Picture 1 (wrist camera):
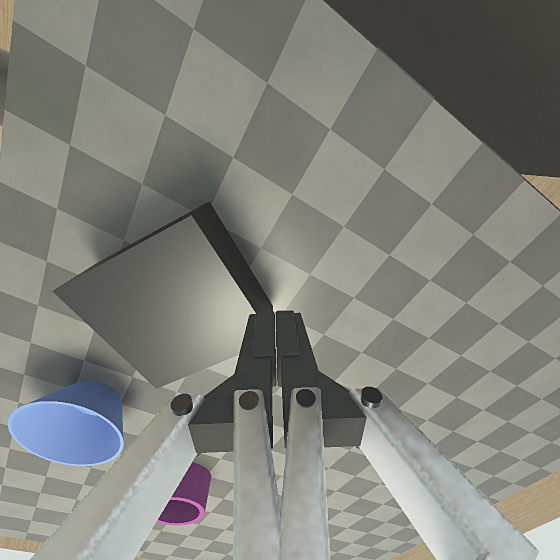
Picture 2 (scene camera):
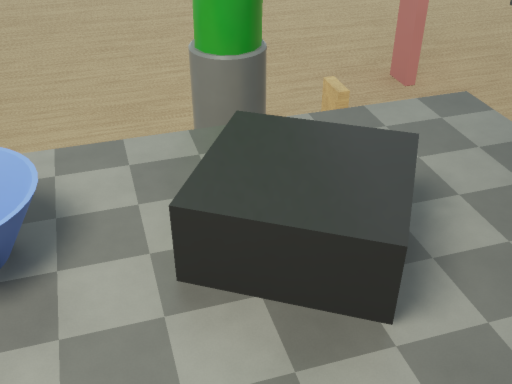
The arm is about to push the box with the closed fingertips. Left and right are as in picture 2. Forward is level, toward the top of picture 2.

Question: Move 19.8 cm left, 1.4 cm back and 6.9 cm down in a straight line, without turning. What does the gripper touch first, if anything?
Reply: Nothing
